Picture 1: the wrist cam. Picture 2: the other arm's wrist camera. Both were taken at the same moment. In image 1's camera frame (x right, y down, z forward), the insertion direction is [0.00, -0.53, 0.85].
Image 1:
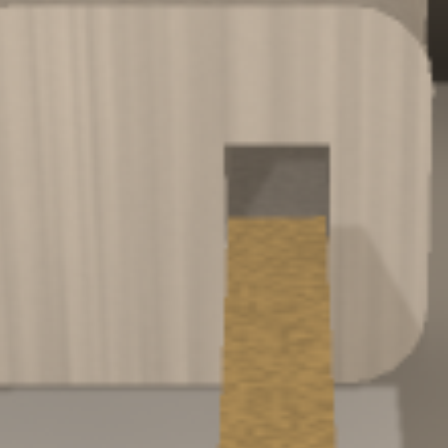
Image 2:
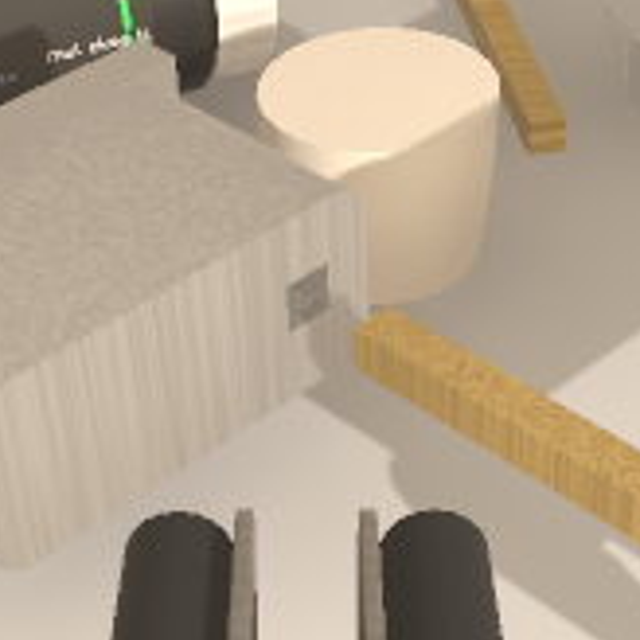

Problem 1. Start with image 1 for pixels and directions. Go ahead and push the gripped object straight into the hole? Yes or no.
Yes. It's lined up and straight, so slide it straight in.
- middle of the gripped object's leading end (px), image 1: [277, 262]
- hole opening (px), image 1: [277, 194]
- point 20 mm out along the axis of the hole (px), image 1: [277, 298]
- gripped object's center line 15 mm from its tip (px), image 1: [277, 348]
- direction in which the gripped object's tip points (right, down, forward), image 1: [0.00, -0.53, 0.85]
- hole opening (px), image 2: [308, 297]
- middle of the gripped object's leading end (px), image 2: [371, 337]
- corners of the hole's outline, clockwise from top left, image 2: [286, 287], [327, 262], [329, 307], [289, 332]
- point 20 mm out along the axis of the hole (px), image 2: [408, 357]
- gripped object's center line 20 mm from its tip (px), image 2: [477, 399]
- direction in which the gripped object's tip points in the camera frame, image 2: [-0.69, -0.47, 0.55]
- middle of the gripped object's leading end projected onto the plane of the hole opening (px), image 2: [308, 299]
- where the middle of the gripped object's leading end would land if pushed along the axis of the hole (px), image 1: [277, 197]
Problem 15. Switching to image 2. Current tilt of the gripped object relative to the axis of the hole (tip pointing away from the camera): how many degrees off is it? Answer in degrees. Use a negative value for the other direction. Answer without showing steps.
0
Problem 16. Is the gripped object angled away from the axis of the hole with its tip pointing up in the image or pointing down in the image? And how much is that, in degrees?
0°
